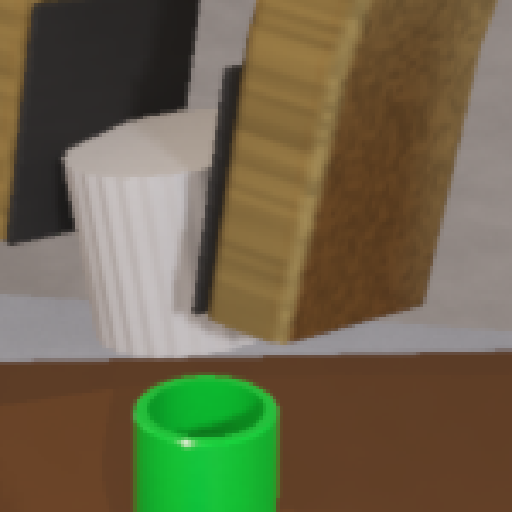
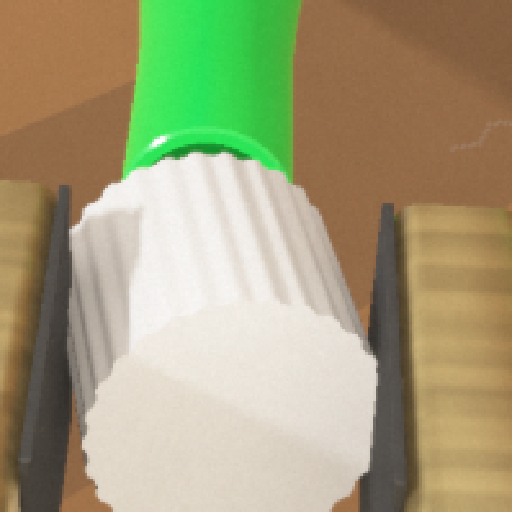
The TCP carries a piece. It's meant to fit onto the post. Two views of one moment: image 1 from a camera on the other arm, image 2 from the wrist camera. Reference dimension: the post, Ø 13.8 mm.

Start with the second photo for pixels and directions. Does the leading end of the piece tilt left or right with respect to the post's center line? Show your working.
Leading end at x=194, y=272
10 mm back along its center line: x=217, y=358
If it were straight, that would be at x=188, y=357
The difference has a component of 29.4 px right
At about 14.32 px/mm, that's 29.4 / 14.32 = 2.1 mm
Its back end leans asin(2.1 / 10) = 12° that way, so its leading end points left
Answer: Left

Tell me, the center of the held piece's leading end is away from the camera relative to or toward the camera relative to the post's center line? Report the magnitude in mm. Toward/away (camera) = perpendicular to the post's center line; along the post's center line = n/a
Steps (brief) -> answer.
The second photo: leading end at x=194, y=272, post at x=206, y=204
The first photo: leading end at x=204, y=317, post at x=206, y=408
Let g be the gap along the axis, d the offset away from the second photo's camera, and s the offset to the right in the second photo
s ≈ -0.6 mm
In the second photo it looks 5.0 mm out along the axis: 0.55 g + 0.83 d = 5.0
In the first photo it looks 8.6 mm out along the axis: 0.88 g + 0.37 d + 0.31 s = 8.6
Solving: g = 10.3 mm, d = -0.8 mm
Answer: 0.8 mm toward

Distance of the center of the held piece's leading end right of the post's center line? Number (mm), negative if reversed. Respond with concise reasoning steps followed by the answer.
Leading end at x=194, y=272, post at x=206, y=204
Gap along the axis ≈ 10.4 mm
Pushed straight on, it lands at x=200, y=193
Its miss has a component of 7.4 px left
Scale that way ≈ 12.58 px/mm
Offset = 7.4 / 12.58 = 0.6 mm
Answer: -0.6
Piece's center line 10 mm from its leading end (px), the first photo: x=187, y=217
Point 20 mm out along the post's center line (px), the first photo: x=205, y=220
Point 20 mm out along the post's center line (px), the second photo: x=196, y=366
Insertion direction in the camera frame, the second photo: [0.04, -0.34, 0.94]
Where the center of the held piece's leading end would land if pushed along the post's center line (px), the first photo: x=204, y=414

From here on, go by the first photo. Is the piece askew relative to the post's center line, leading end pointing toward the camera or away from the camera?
Toward

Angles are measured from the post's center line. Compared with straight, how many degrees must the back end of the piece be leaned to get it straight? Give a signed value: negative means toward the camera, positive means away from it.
-8°
